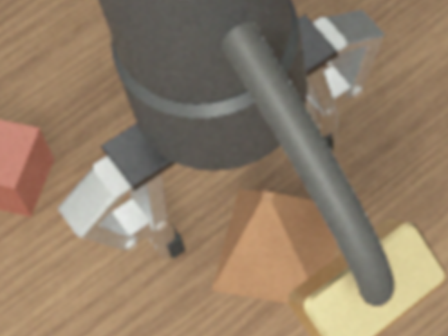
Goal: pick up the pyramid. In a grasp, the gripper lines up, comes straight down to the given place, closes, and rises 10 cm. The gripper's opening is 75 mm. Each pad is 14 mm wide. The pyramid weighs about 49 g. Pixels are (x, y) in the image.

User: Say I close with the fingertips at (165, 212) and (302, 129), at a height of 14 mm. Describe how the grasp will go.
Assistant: The fingers miss it, and close on air.
